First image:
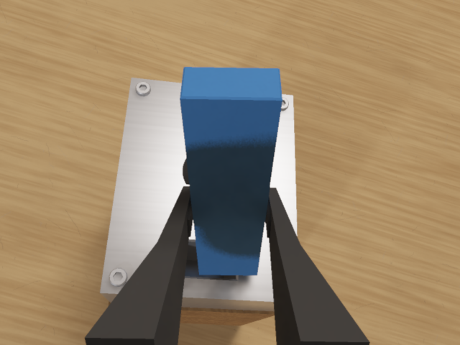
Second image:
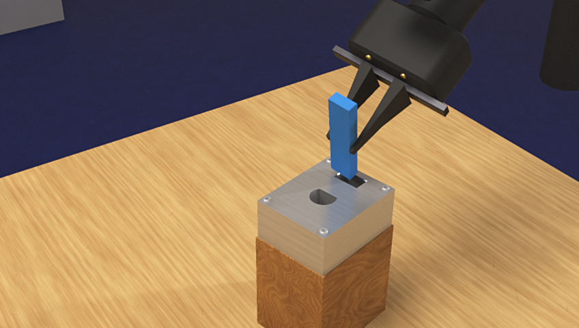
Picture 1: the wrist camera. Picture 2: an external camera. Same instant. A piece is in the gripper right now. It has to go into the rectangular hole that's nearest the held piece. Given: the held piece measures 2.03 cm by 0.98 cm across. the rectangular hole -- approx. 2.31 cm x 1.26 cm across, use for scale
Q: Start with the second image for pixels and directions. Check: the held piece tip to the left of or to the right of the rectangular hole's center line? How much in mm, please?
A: Left, 5.5 mm

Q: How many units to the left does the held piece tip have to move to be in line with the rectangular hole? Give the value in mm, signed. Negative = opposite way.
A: -5.5

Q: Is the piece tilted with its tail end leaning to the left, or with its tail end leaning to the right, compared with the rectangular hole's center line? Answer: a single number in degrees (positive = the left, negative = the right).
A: 2.7

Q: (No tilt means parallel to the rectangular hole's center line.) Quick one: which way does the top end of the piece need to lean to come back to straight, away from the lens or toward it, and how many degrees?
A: Away from the lens, 16.9°

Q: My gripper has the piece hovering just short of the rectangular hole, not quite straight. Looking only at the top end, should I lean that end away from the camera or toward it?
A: Away from the camera.

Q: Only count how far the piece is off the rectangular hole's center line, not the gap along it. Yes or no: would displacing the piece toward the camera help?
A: Yes

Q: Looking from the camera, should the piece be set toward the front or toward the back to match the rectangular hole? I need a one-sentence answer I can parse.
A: It should be set toward the front.

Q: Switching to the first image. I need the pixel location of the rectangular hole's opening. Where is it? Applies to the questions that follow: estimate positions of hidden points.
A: [205, 259]

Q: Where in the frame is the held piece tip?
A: [228, 262]

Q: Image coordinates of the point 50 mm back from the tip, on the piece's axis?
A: [229, 178]

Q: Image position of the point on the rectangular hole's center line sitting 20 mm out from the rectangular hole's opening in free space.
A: [211, 247]

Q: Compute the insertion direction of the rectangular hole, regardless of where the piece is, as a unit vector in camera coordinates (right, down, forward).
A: [-0.14, 0.38, 0.91]

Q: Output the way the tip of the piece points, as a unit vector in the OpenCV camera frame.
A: [-0.01, 0.61, 0.79]

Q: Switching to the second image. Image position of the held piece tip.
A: [344, 170]

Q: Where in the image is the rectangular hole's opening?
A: [350, 178]

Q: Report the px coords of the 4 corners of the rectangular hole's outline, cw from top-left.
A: [334, 176], [344, 170], [366, 181], [356, 187]

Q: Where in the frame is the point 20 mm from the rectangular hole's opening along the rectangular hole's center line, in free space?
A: [351, 158]

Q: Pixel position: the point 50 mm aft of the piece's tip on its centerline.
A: [343, 130]

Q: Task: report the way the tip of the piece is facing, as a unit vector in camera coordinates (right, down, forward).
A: [0.07, 0.64, 0.77]

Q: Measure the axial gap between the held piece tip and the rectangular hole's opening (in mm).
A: 3.6 mm

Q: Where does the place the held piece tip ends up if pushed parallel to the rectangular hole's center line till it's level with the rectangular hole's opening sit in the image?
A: [344, 174]

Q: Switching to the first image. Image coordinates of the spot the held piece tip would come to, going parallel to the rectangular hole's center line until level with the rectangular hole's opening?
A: [227, 264]
